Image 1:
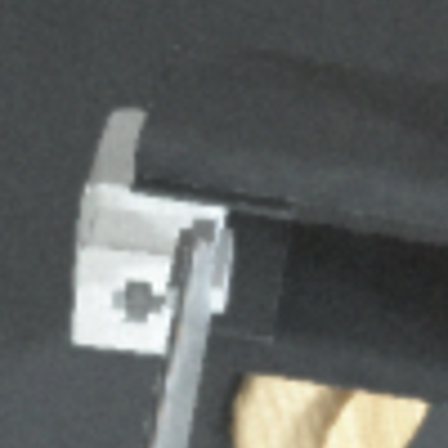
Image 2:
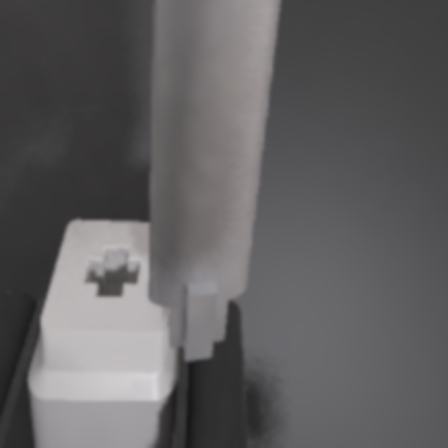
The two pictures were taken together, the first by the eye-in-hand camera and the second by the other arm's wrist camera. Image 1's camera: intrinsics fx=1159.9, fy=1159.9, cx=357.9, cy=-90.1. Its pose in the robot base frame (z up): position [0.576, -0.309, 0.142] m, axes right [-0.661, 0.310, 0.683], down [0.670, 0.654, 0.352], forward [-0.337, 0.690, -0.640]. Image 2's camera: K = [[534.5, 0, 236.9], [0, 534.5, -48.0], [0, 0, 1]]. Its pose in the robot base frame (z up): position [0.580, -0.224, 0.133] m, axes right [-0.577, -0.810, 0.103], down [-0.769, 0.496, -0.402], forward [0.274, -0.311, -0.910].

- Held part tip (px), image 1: (207, 238)
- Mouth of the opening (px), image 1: (136, 302)
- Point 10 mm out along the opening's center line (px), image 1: (119, 379)
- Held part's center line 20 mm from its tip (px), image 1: (173, 402)
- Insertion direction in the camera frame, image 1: [-0.03, -0.35, 0.93]
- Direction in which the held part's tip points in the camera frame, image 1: [0.01, -0.37, 0.93]
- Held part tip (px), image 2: (195, 331)
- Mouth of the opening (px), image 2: (113, 270)
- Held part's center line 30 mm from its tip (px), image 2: (214, 51)
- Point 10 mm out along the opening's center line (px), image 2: (113, 198)
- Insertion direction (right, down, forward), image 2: [-0.10, 0.91, 0.40]
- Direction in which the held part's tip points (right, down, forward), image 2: [-0.08, 0.92, 0.38]
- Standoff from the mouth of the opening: 0.2 mm
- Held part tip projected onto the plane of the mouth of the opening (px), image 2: (195, 333)
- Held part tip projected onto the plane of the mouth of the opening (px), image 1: (207, 236)

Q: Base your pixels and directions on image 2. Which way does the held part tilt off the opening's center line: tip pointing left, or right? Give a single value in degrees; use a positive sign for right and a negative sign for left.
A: 1

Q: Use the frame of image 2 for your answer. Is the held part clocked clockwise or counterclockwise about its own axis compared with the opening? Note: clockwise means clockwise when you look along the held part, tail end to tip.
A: Counterclockwise

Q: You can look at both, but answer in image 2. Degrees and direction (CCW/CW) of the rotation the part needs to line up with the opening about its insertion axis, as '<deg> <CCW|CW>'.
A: 8 CW

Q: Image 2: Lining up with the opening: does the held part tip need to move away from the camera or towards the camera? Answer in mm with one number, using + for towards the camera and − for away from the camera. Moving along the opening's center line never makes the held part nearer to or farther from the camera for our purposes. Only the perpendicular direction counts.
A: -6.3

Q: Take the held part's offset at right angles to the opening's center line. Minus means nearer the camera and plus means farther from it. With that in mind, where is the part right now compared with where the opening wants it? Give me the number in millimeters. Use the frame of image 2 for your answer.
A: -6.3 mm

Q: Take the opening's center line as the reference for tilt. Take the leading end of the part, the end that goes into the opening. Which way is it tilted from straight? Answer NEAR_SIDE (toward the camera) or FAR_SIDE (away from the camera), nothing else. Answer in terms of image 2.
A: NEAR_SIDE

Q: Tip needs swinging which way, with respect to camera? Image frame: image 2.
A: Away from the camera.

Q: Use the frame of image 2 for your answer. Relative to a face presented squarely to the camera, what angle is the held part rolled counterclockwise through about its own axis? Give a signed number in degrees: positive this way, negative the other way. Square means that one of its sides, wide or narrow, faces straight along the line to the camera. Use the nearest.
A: 11

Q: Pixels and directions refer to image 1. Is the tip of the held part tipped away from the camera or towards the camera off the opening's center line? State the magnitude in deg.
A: Towards, 1°
